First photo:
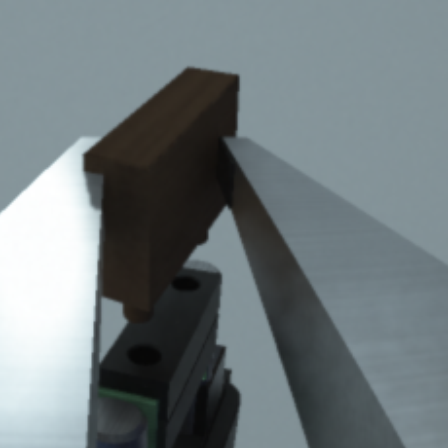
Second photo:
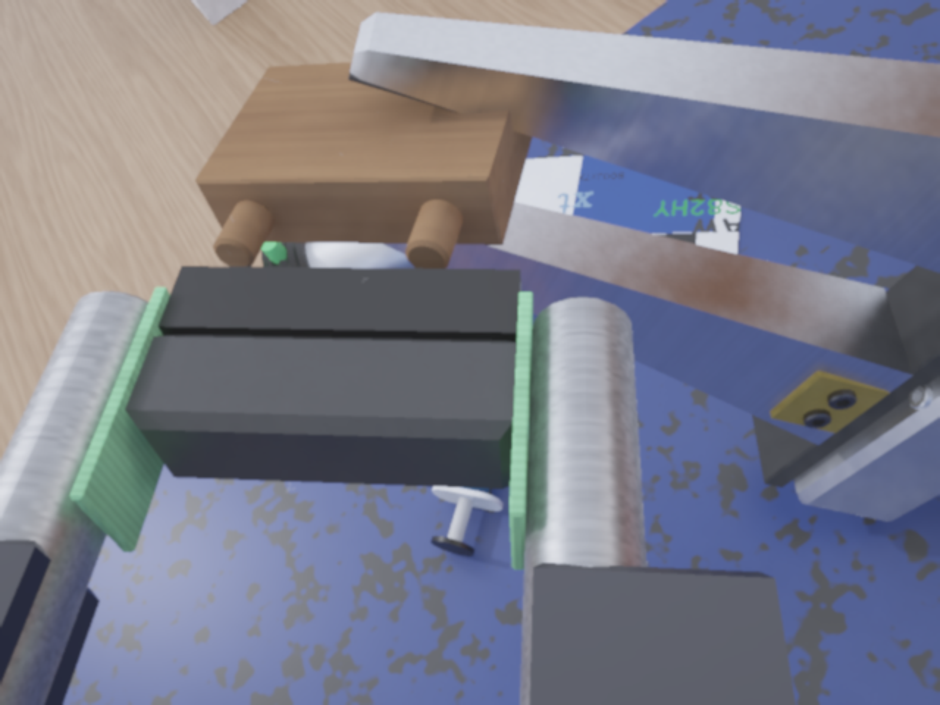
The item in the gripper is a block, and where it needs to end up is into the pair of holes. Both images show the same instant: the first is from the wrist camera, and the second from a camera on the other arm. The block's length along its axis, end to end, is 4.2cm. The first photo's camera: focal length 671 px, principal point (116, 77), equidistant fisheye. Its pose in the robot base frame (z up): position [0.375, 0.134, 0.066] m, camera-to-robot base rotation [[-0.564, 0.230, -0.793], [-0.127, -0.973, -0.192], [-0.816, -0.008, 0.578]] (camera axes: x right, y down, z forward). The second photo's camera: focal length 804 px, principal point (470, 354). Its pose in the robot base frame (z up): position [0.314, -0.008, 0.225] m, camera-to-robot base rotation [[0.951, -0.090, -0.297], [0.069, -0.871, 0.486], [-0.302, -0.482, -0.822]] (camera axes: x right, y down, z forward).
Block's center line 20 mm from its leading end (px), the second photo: (365, 170)
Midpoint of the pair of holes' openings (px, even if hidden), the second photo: (357, 304)
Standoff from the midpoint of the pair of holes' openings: 7 mm
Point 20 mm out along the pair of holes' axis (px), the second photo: (377, 207)
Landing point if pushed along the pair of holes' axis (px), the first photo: (167, 302)
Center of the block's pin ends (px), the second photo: (325, 257)
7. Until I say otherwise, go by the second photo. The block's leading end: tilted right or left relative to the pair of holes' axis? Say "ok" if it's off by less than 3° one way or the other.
Left
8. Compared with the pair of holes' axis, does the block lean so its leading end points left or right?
Left
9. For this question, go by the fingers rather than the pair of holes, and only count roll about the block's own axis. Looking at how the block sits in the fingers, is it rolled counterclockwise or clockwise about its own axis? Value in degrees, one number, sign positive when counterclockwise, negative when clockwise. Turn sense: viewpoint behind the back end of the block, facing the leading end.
-28
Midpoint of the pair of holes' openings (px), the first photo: (167, 316)
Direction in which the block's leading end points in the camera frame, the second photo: [-0.21, 0.77, -0.60]
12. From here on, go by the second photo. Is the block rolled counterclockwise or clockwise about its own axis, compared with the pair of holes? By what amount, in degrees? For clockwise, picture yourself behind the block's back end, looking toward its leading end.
Clockwise, 8°
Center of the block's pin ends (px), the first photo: (168, 275)
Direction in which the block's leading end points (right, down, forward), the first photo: [0.03, 0.93, 0.37]
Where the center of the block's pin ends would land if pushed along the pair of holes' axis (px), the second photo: (316, 296)
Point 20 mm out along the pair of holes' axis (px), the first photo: (170, 238)
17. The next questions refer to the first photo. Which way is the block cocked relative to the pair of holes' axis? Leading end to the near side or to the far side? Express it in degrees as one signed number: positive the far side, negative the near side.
8
